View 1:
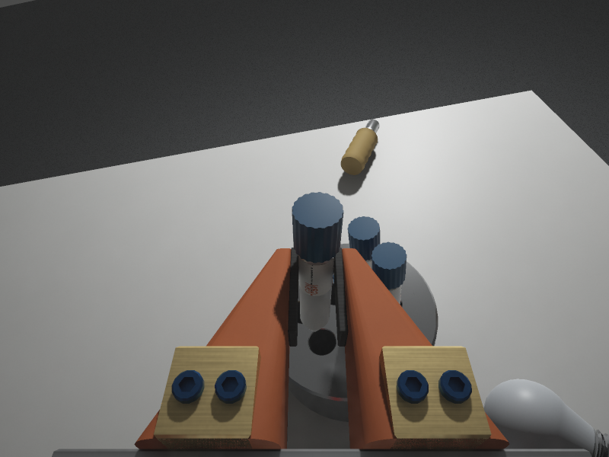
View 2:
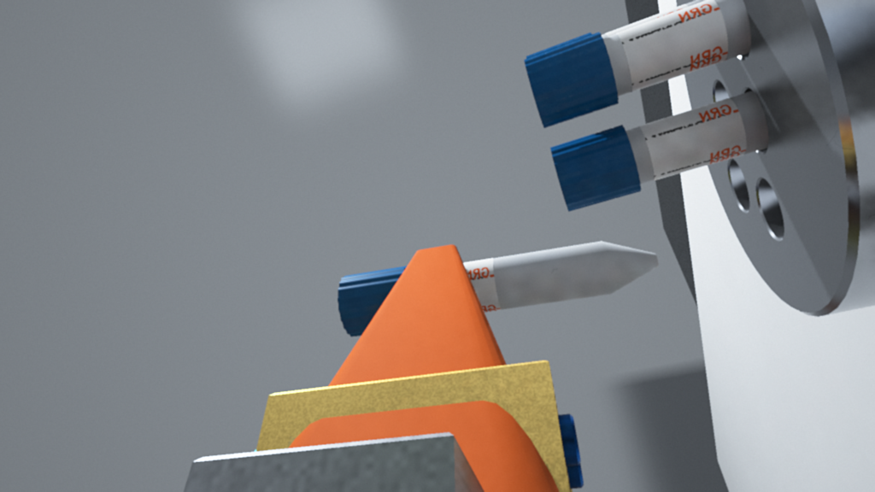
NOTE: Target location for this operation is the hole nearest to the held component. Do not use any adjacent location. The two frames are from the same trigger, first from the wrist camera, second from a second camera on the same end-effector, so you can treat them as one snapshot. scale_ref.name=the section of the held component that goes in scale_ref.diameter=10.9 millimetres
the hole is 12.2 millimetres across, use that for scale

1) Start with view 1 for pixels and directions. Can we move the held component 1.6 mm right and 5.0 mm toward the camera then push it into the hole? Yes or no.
No. That move goes the wrong way. Swing the held component's tail end 9° left, pivoting on its tip. Shift the held component 1.6 mm right and 5.0 mm away from the camera. Then slide it straight in.
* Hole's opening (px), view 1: x=322, y=341
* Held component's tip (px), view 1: x=314, y=328
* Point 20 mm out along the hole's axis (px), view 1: x=316, y=319
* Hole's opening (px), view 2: x=769, y=209
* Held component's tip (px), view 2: x=656, y=260
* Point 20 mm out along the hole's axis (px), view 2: x=662, y=236
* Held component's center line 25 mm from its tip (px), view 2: x=531, y=278
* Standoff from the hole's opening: 22.6 mm
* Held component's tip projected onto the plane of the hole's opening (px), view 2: x=781, y=229
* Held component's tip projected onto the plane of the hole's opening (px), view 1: x=321, y=352

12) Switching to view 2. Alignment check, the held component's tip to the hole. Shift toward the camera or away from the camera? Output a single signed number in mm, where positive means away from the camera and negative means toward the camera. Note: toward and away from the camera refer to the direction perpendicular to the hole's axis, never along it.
3.0

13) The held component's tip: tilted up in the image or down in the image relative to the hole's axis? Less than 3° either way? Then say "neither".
Down

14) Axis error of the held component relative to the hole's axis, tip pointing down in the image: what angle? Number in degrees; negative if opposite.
6

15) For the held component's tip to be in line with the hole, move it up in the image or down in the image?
Up

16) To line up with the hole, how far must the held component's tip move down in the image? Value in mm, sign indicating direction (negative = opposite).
-4.3
